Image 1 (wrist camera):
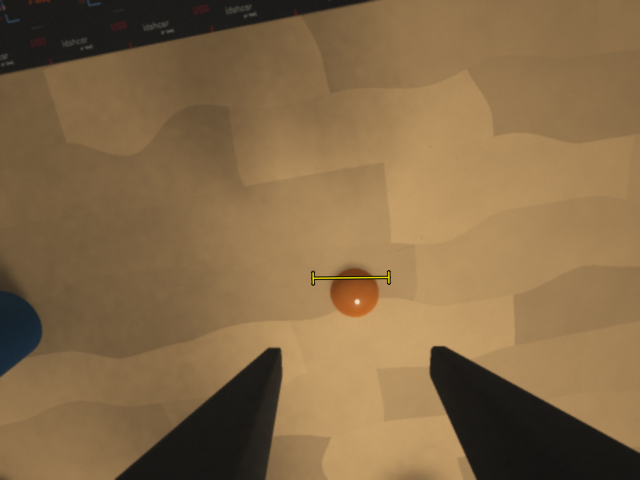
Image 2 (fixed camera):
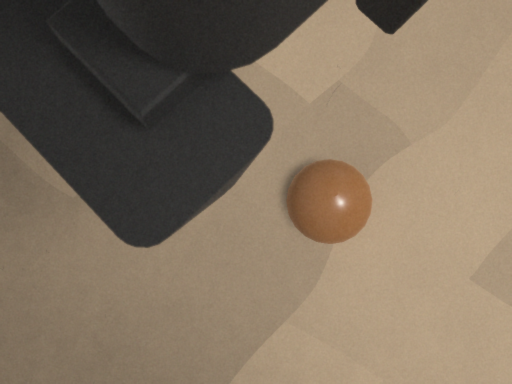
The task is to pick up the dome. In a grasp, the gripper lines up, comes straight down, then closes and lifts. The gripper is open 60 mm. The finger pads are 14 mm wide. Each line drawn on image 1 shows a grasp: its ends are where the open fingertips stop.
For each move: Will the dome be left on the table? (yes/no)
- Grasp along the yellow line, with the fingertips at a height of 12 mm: yes
